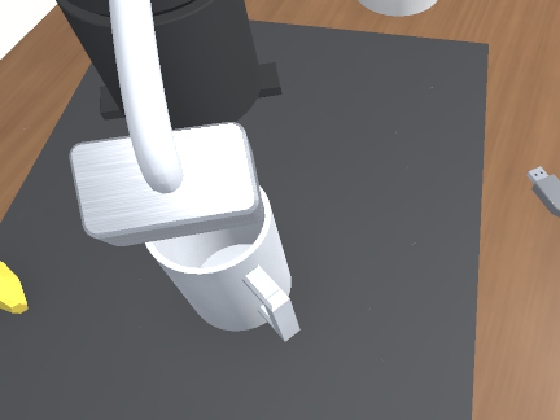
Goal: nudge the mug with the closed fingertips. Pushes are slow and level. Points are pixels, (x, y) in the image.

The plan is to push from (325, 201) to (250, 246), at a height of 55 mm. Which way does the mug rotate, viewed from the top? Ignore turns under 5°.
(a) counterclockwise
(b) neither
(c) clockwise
c
